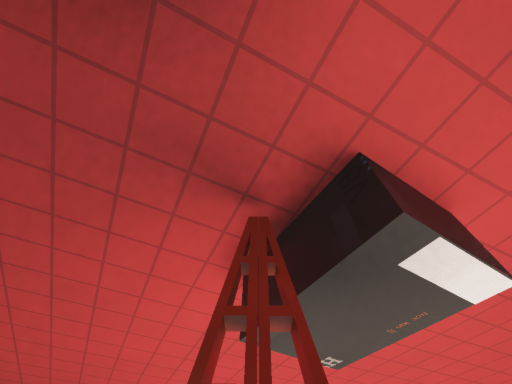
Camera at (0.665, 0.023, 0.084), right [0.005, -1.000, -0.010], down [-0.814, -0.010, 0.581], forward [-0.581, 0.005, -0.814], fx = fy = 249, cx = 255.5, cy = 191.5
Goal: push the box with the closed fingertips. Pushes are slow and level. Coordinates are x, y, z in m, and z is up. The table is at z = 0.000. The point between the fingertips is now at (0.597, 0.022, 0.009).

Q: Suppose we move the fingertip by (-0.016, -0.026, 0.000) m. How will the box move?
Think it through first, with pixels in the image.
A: The push goes from (258, 220) to (315, 248).
In the image, it goes mostly right.
The center of mass is at (347, 276). Projected to the push's height, it's at (341, 261).
The push's line passes through the center of mass.
Pushing right, through the center of mass, slides it with almost no turn.
Answer: It slides along with almost no turn.

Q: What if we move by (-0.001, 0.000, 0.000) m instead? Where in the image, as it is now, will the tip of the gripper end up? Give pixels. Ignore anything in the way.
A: (258, 222)

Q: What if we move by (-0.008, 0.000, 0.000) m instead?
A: (258, 235)

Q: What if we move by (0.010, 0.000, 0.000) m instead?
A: (258, 200)
